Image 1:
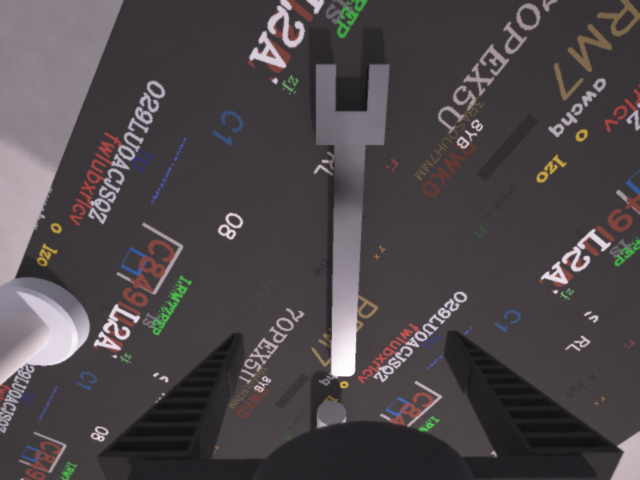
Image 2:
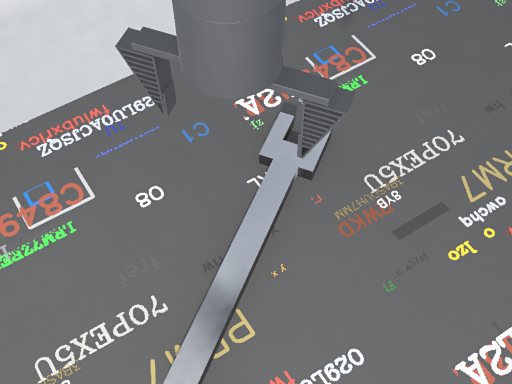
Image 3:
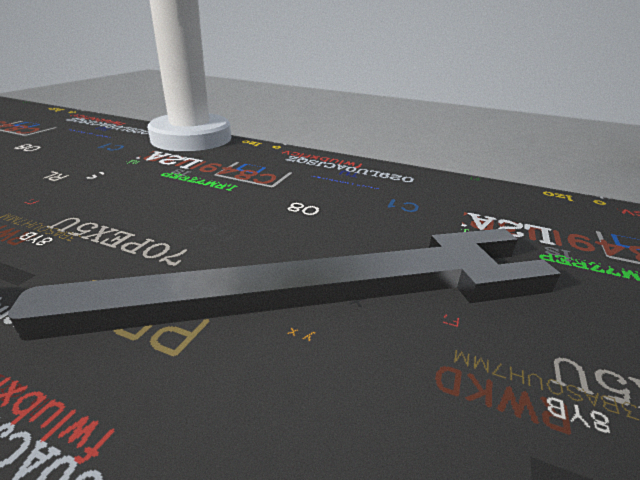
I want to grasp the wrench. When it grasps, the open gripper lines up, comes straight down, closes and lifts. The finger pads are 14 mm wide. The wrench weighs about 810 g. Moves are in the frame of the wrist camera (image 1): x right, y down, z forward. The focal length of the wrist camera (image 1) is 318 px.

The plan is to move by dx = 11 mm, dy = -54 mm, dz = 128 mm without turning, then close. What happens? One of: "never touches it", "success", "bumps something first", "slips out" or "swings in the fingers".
success

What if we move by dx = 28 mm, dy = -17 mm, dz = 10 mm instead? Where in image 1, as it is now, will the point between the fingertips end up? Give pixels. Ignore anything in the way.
(399, 303)

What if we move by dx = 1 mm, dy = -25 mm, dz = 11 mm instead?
(345, 287)

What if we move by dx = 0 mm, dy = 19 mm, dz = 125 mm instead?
(333, 318)

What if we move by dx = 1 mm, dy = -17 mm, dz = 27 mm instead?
(343, 296)

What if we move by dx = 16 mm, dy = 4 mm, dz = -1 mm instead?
(380, 352)

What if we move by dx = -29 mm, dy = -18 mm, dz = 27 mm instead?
(288, 295)

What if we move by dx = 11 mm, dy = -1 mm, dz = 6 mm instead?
(365, 337)

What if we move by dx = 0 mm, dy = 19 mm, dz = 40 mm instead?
(339, 353)
